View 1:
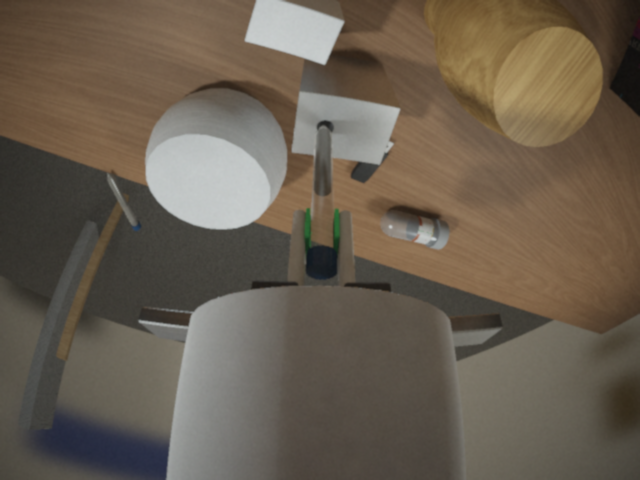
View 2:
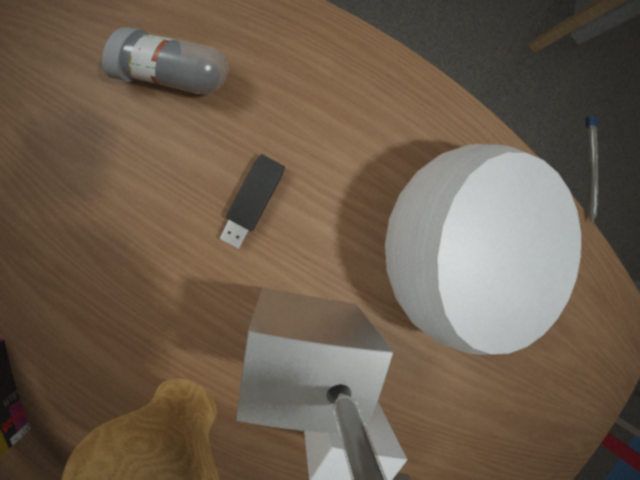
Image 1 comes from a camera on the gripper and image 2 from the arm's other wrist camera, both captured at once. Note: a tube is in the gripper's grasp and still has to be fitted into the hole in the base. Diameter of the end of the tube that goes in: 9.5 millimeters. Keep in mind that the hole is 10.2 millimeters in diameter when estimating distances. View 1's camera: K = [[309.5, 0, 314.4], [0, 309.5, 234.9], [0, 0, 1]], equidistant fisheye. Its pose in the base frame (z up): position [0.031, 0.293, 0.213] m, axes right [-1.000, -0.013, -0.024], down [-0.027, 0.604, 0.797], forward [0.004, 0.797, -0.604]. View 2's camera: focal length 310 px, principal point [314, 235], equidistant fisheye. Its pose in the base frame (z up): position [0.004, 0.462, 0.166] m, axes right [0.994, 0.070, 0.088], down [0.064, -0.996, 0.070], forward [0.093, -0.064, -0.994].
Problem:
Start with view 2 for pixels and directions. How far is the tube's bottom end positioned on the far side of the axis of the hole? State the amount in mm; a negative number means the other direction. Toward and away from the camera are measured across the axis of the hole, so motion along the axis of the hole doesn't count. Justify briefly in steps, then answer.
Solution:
View 2: tip at [341, 395], hole at [339, 394]
View 1: tip at [323, 126], hole at [325, 127]
Let g be the gap along the axis, d the offset away from view 2's camera, and s the offset to the right in view 2
s ≈ 0.8 mm
In view 2 it looks 0.7 mm out along the axis: 0.57 g + 0.82 d = 0.7
In view 1 it looks -0.3 mm out along the axis: 0.54 g - 0.8 d + 0.25 s = -0.3
Solving: g = 0.2 mm, d = 0.7 mm
=> 0.7
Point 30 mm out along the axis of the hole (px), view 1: [325, 159]
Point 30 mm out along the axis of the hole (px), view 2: [353, 442]
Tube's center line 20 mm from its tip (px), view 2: [351, 425]
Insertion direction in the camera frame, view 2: [-0.09, -0.07, 0.99]
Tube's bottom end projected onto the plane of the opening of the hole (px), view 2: [341, 395]
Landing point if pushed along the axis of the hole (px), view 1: [323, 126]
